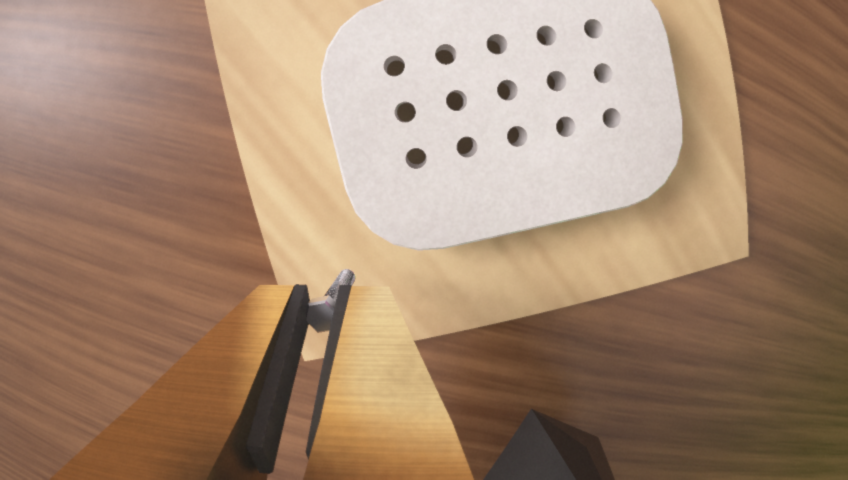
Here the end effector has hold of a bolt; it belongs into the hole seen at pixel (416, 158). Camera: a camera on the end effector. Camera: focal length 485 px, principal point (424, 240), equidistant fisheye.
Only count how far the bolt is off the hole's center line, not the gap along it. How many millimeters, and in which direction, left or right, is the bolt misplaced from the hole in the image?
12 mm, left

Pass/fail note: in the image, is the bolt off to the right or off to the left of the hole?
Off to the left

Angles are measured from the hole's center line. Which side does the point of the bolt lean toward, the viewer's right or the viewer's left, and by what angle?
The viewer's right, 3.7°

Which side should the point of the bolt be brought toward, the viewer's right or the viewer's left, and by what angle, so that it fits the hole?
The viewer's left, 3.7°

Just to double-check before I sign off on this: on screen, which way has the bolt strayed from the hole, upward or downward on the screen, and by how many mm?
Downward, 20 mm

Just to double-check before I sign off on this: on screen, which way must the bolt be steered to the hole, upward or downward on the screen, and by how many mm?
Upward, 20 mm

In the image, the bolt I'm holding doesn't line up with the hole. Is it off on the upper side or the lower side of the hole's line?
lower
